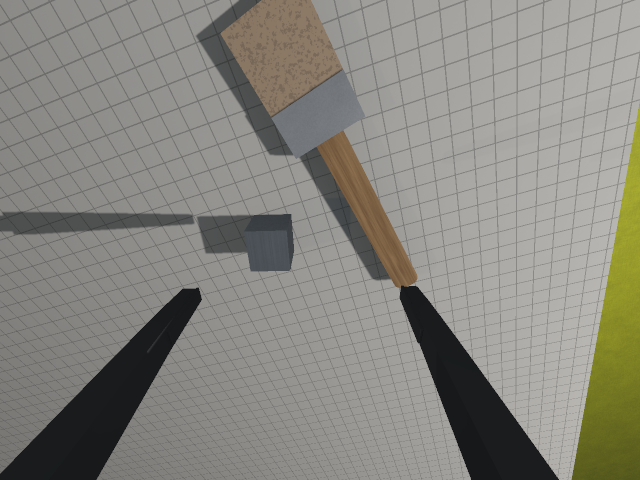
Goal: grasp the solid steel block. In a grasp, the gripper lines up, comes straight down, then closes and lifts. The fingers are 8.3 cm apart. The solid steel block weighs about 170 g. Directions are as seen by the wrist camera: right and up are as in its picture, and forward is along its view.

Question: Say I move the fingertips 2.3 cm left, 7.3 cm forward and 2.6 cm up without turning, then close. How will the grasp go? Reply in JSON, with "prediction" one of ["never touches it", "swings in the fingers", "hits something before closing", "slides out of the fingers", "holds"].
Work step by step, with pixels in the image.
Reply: Open fingertips: (213, 234) and (335, 233)
Their height above the table: 1.2 cm
Way in: clear.
The fingers overlap it by 1.6 cm from their tips.
Width at the pads: 2.5 cm
Once gripped, the pads press on it head-on.
Weight: about 170 g
Center of mass: (271, 241), 0.5 cm horizontally from the middle of where it's gripped
The pads can hold that.
Answer: {"prediction": "holds"}

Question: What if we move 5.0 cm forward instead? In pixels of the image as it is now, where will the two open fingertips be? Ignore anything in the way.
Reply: (237, 277) and (375, 275)

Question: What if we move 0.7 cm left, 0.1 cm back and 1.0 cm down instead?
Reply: (183, 317) and (384, 315)

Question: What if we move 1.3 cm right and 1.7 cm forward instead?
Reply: (242, 286) and (416, 284)

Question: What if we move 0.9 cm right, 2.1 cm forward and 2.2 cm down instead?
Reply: (237, 329) and (406, 328)

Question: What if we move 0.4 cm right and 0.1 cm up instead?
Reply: (209, 291) and (408, 289)

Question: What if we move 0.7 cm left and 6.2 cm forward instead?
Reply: (231, 274) and (360, 273)

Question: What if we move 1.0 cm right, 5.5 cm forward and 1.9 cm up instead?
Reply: (255, 245) and (389, 243)

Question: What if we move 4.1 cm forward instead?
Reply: (232, 279) and (378, 277)
